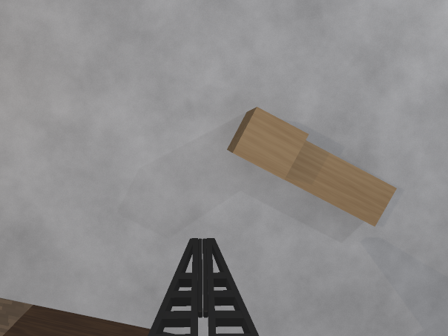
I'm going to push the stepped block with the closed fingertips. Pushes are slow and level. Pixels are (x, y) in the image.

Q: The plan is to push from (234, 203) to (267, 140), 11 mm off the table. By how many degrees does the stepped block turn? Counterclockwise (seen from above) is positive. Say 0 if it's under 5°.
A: -18
